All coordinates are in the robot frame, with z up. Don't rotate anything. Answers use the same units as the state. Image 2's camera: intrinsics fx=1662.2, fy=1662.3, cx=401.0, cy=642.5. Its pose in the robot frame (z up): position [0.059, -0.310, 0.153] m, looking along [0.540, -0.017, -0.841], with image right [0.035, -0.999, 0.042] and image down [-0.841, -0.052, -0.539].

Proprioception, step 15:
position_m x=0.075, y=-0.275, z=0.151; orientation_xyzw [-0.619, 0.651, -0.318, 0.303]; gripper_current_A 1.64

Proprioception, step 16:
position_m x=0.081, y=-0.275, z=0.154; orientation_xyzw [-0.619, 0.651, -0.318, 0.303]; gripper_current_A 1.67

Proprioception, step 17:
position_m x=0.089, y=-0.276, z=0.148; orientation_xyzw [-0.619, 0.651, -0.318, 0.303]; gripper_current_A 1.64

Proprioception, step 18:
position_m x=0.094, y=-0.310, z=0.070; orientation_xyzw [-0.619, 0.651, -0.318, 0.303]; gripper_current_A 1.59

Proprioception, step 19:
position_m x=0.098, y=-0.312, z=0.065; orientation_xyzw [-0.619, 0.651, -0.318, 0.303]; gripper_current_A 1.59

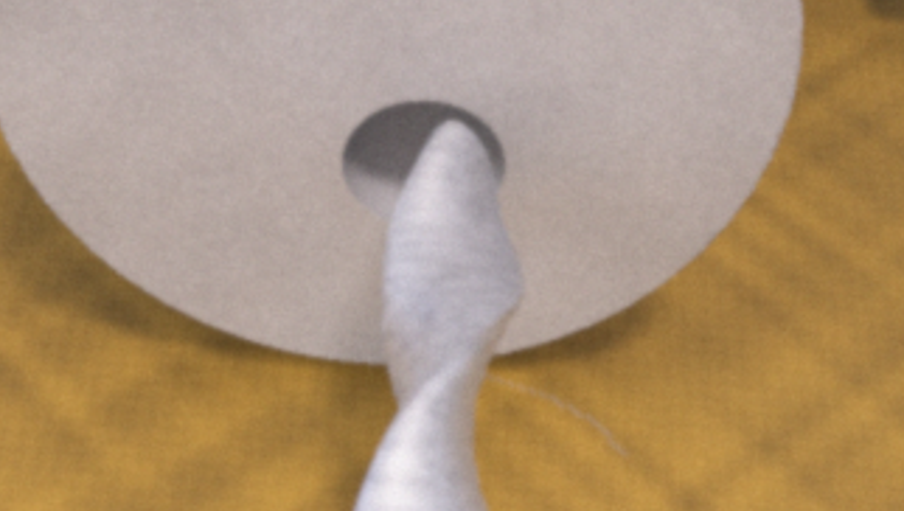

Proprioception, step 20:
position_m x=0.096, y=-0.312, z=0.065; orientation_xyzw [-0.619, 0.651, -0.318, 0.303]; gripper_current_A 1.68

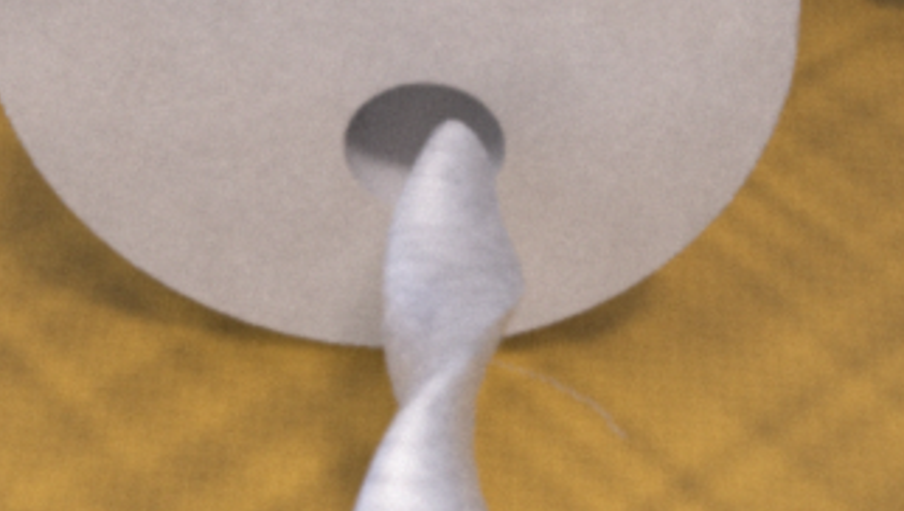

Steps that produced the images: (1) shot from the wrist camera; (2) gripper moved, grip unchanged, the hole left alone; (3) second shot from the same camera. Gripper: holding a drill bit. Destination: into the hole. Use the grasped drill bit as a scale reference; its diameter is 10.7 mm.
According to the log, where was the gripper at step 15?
x=0.075, y=-0.275, z=0.151

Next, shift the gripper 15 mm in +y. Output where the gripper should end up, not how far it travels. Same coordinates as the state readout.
x=0.096, y=-0.297, z=0.065
